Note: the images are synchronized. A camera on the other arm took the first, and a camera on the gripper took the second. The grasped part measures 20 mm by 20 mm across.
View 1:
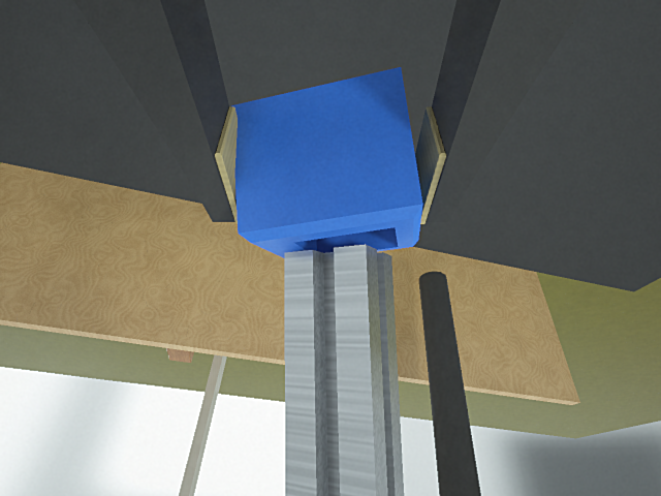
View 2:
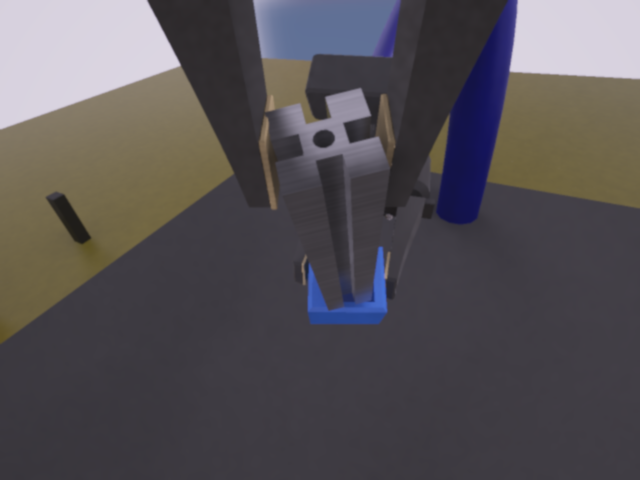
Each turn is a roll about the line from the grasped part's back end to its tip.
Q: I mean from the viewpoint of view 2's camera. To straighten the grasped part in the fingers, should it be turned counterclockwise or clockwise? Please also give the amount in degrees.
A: Clockwise, 13°
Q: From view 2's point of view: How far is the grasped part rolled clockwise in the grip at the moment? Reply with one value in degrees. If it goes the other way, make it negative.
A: -13
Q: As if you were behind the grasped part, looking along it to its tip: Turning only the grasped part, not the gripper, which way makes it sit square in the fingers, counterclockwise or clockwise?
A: Clockwise
